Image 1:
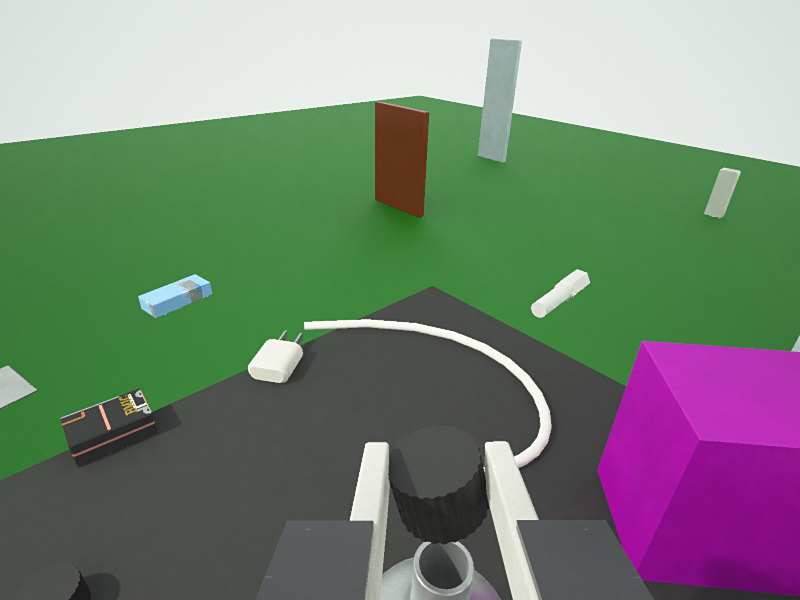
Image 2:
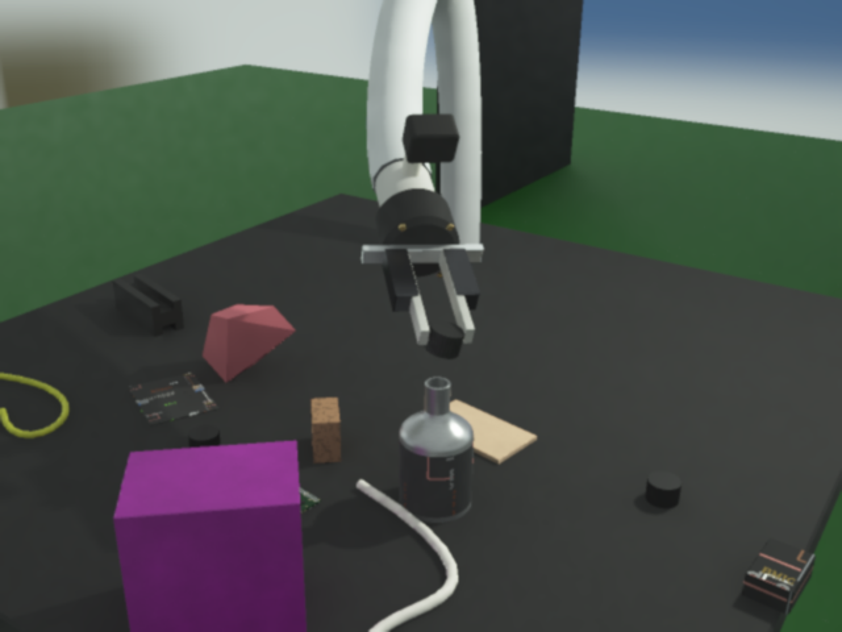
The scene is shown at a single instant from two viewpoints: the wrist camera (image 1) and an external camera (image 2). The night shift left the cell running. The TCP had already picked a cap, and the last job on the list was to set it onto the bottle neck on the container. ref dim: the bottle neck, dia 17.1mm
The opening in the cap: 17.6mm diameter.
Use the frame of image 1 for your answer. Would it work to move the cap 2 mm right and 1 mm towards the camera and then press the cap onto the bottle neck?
No. Swing the cap's top 14° right, pivoting on its lower end. Then make that move, and slide it straight on.
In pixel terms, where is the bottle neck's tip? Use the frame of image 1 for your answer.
(443, 563)
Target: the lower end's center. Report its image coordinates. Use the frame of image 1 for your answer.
(443, 503)
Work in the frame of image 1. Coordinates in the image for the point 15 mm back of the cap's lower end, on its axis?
(433, 461)
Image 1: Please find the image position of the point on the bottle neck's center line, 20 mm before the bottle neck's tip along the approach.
(449, 519)
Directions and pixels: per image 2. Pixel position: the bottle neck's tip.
(437, 383)
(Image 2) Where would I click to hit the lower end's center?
(441, 350)
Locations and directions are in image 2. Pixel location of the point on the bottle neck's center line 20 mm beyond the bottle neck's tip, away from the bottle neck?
(438, 355)
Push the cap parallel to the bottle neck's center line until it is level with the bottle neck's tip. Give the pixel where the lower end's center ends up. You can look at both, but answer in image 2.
(440, 383)
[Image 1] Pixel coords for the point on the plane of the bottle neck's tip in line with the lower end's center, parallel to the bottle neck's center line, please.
(437, 559)
